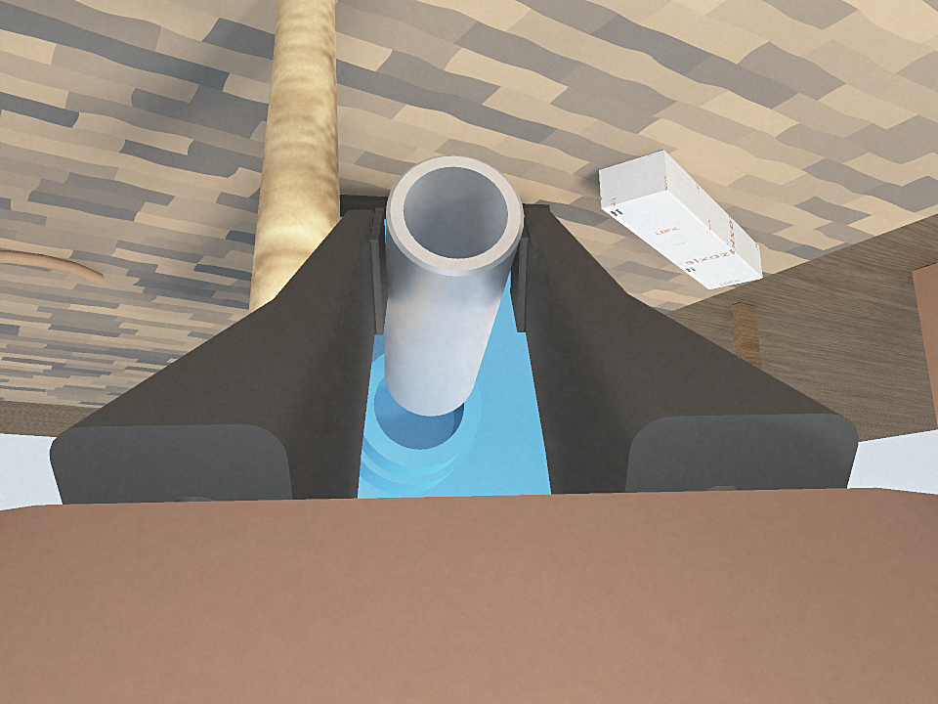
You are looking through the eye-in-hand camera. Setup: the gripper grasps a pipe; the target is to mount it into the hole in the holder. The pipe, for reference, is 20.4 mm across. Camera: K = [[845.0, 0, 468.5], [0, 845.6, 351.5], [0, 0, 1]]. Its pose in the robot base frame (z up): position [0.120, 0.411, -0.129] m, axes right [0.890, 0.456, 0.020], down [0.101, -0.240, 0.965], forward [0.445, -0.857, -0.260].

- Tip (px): (430, 372)
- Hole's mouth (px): (419, 404)
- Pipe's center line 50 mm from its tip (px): (446, 272)
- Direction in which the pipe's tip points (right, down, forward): [-0.10, 0.36, 0.93]
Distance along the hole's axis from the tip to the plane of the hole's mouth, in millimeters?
Hard to tell from nearly end-on: probably 4 to 26 mm. A look from the side would help.
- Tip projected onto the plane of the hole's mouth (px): (419, 394)
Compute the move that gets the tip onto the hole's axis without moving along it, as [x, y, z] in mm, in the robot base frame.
[-0.1, 0.0, 2.6]
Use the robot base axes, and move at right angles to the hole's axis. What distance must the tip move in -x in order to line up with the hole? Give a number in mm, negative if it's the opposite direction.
0.1
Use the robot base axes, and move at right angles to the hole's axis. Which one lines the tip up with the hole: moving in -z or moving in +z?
+z
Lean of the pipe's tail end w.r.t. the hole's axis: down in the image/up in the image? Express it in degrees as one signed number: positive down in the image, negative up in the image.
-6
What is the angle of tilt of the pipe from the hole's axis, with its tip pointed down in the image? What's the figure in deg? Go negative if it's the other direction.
6
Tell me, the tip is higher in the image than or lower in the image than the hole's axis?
Higher
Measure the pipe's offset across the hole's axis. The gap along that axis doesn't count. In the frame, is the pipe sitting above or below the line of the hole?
Above
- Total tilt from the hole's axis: 7°
